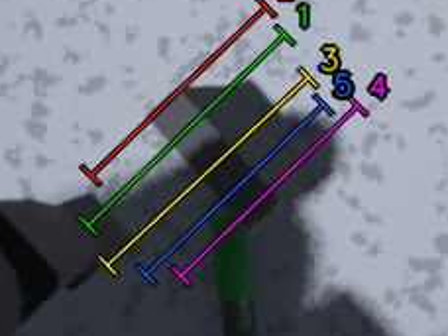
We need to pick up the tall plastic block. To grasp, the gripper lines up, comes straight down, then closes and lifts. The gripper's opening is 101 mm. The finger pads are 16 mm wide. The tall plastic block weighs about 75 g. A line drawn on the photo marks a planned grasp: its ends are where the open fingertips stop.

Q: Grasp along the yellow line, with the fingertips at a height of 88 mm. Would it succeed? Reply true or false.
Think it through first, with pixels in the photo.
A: Open fingertips: (107, 265) and (308, 77)
Way in: clear.
Between the pads: nothing. They close 2 mm short of it.
Answer: false
